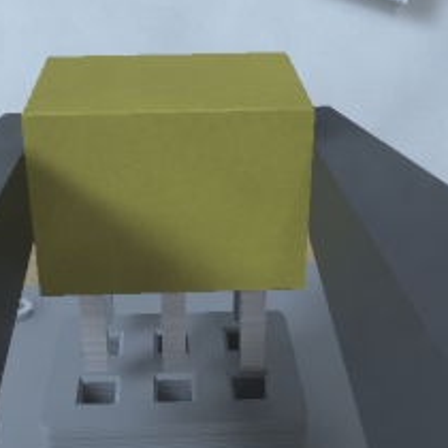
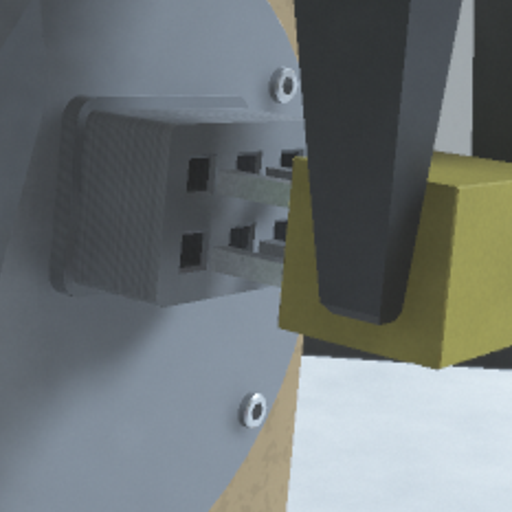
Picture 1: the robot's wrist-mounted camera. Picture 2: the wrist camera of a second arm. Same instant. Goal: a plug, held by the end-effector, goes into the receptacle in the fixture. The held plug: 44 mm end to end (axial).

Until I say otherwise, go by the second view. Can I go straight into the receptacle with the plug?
Yes. It's lined up and straight, so slide it straight in.
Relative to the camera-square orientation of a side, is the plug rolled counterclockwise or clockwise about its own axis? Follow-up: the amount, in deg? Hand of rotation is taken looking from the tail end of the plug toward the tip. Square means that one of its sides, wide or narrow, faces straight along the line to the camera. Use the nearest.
Counterclockwise, 11 degrees
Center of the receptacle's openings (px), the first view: (173, 363)
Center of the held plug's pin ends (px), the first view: (173, 337)
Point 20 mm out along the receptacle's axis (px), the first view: (171, 259)
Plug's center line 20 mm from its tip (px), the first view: (171, 230)
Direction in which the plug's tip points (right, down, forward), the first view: [0.01, 0.91, 0.42]
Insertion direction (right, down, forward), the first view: [0.01, 0.91, 0.42]
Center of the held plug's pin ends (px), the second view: (268, 214)
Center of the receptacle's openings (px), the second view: (244, 208)
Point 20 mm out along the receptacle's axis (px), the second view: (345, 229)
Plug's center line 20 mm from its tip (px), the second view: (371, 235)
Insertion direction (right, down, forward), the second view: [-0.82, -0.12, 0.56]
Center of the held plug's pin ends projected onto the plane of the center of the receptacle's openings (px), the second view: (244, 209)
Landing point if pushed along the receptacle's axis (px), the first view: (174, 362)
